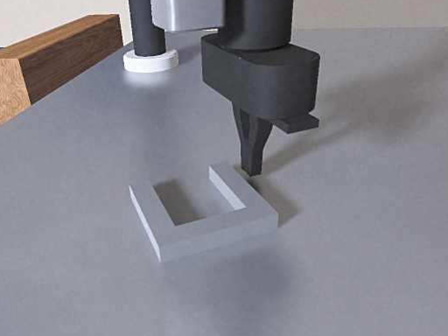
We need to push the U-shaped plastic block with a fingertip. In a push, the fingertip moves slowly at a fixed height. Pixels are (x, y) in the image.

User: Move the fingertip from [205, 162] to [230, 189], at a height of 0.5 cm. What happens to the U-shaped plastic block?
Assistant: It slides, and turns clockwise by about 20° (seen from above).
